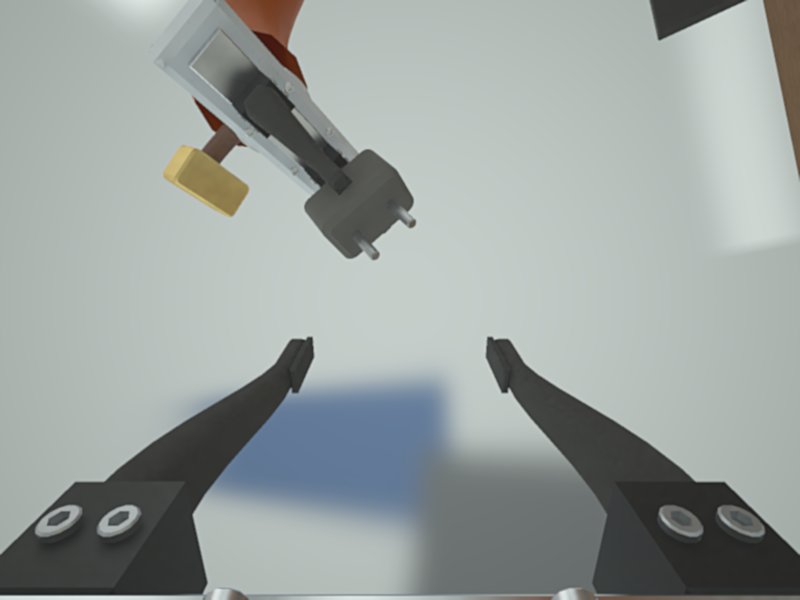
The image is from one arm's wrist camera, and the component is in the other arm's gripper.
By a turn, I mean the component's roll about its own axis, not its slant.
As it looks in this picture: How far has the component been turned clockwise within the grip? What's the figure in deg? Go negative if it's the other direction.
+6.7
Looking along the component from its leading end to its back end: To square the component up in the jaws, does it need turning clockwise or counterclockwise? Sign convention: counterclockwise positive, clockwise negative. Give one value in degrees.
+6.7
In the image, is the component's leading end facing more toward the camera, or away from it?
toward
